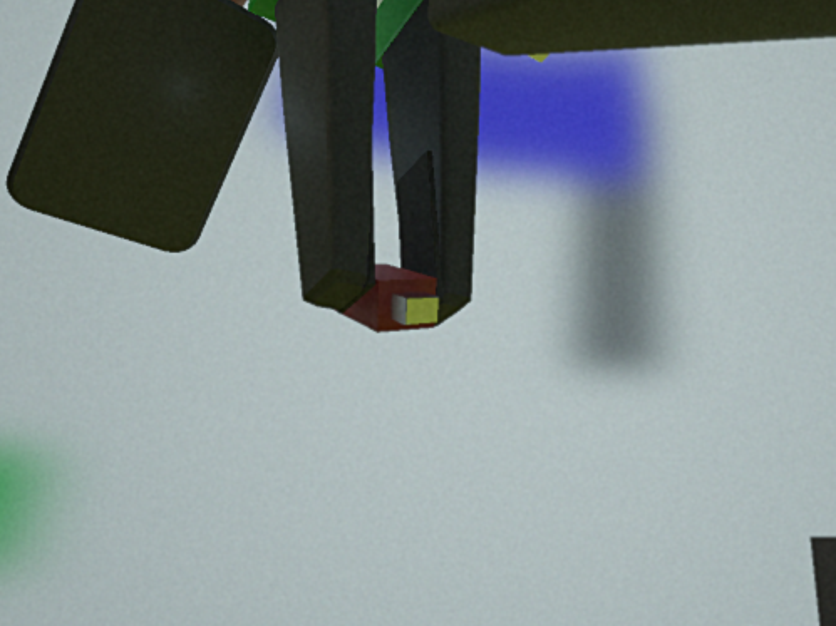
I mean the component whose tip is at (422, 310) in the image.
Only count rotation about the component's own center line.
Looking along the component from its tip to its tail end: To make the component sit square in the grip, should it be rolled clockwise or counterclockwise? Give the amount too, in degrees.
Clockwise, 13.3 degrees
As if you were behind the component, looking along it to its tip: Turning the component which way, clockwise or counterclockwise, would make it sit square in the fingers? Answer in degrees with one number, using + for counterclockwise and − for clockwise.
13.3
